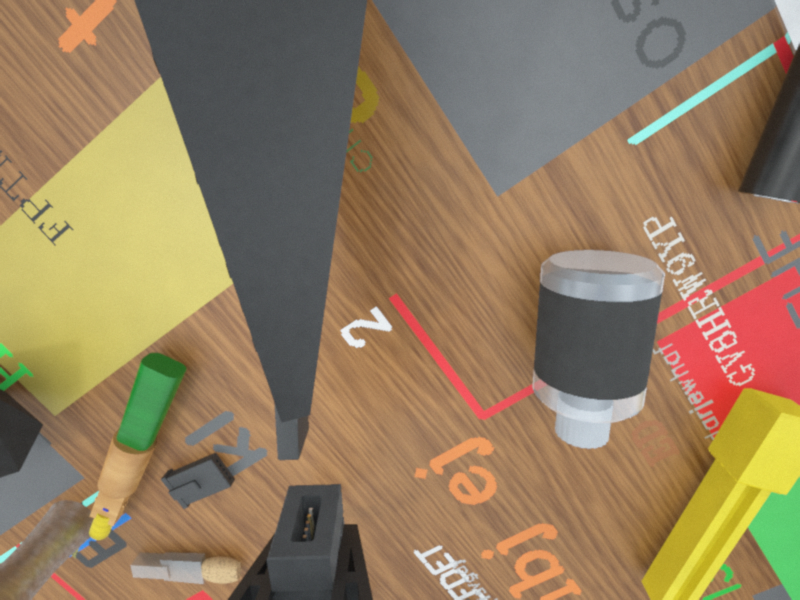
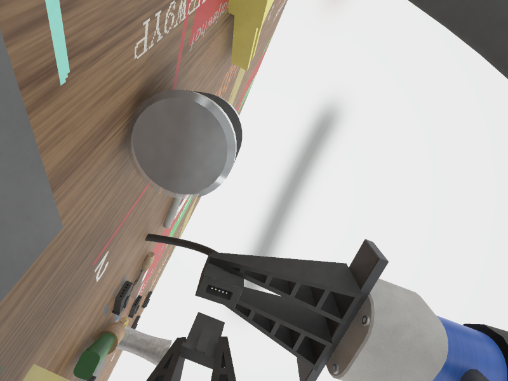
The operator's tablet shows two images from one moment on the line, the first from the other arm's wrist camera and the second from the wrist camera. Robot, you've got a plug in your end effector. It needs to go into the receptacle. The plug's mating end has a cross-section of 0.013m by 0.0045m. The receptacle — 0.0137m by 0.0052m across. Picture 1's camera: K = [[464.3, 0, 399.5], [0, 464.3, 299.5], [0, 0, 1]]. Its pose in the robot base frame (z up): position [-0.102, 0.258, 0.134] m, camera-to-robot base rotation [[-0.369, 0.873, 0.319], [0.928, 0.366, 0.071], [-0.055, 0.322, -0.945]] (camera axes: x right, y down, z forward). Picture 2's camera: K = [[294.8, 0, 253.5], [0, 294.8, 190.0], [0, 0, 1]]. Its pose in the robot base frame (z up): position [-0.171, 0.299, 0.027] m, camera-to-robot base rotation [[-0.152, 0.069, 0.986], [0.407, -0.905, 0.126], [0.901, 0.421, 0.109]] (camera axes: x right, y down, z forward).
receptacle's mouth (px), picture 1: (307, 517)
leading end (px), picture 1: (294, 444)
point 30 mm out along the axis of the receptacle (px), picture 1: (293, 406)
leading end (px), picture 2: (210, 320)
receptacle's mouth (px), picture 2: (219, 292)
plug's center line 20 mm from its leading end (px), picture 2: (198, 354)
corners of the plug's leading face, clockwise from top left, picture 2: (198, 311), (225, 321), (221, 329), (195, 319)
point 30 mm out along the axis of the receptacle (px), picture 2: (211, 337)
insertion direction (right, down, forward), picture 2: [-0.01, -0.30, 0.95]
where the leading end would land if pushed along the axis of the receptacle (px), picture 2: (215, 293)
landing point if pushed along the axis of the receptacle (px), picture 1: (302, 512)

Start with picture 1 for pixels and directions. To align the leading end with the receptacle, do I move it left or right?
right

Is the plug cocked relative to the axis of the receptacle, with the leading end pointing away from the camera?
no

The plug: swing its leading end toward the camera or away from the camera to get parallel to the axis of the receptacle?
away

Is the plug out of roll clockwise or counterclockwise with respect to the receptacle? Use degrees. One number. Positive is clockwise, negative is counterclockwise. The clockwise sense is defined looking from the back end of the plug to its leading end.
-1

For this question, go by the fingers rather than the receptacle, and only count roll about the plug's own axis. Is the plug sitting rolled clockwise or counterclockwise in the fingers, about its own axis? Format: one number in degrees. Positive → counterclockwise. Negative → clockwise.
-22

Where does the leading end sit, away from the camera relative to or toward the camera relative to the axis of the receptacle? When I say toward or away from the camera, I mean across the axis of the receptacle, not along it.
away

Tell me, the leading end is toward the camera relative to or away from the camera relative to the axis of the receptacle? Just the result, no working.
away
